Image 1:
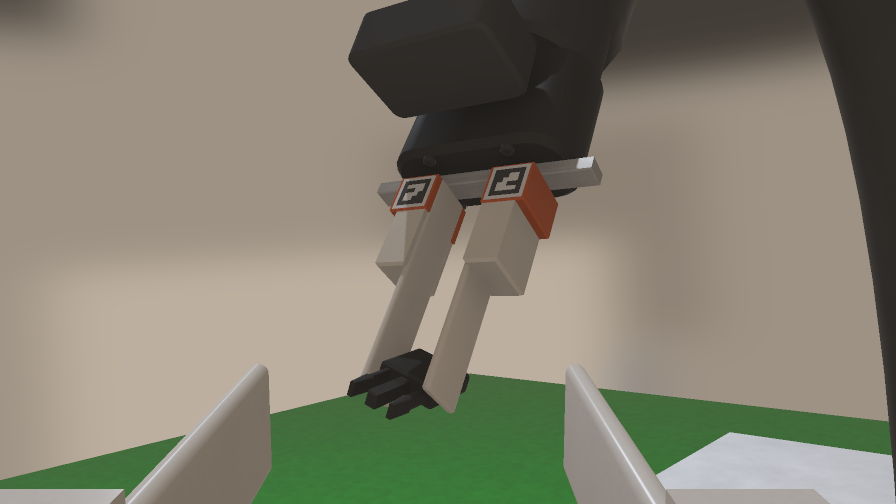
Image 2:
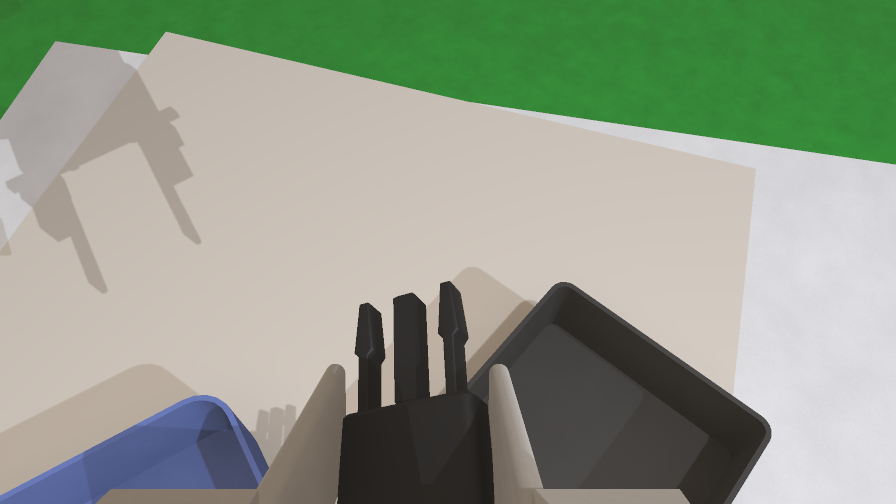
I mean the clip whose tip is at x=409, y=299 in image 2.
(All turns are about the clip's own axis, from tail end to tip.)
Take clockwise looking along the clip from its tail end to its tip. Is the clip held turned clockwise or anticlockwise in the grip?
Anticlockwise

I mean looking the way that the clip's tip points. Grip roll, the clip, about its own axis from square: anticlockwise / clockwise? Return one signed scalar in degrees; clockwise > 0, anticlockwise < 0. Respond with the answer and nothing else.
-23.5

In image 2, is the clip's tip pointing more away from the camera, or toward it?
Away

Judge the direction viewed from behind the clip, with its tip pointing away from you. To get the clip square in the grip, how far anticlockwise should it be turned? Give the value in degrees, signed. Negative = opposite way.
-23.5
